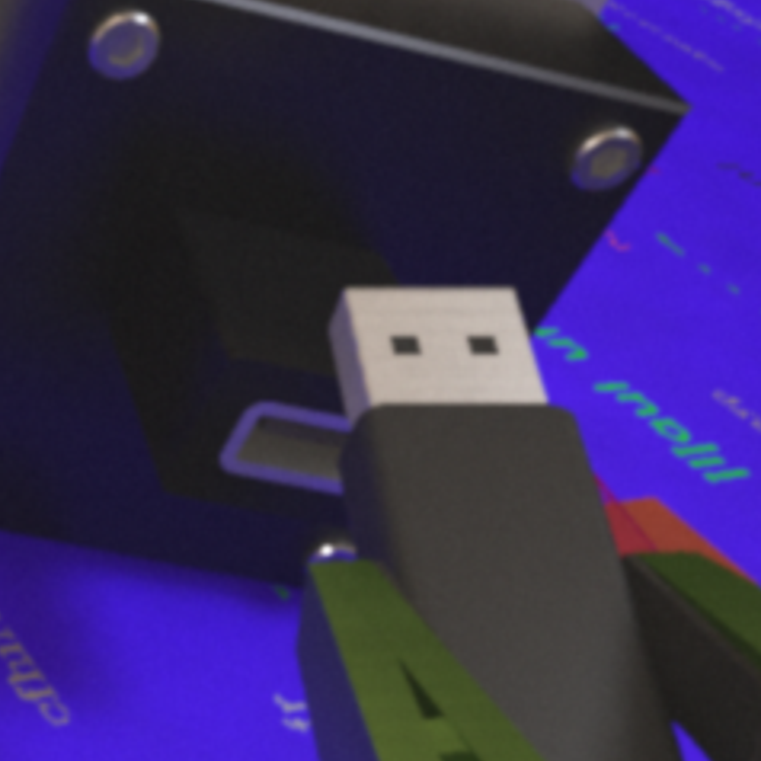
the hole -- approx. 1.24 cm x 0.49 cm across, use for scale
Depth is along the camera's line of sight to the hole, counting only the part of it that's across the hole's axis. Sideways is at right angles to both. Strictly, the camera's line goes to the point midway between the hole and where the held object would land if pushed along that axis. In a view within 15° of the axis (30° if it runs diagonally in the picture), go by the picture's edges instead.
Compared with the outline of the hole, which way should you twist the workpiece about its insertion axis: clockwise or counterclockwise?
Twist it clockwise.
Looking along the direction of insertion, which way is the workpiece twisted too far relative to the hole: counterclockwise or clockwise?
counterclockwise
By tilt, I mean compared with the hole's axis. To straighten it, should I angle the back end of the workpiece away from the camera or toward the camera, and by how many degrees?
Toward the camera, 11 degrees
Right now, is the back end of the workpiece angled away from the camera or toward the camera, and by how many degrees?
Away from the camera, 11 degrees
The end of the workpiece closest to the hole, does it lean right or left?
It leans right.
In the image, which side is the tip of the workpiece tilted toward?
Right
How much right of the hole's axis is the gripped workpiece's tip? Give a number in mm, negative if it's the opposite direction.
+11.3
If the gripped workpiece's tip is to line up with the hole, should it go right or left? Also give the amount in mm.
11.3 mm left
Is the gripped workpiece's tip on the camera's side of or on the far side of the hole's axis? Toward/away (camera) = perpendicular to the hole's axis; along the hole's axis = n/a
Camera's side
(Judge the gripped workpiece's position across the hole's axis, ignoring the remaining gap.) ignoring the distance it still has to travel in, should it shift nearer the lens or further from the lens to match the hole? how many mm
further from the lens, 10.6 mm
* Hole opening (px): (315, 450)
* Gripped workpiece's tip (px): (418, 308)
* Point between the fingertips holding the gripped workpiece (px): (491, 601)
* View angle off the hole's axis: 42 deg
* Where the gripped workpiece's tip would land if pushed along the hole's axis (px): (408, 291)
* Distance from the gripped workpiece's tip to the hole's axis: 15.5 mm
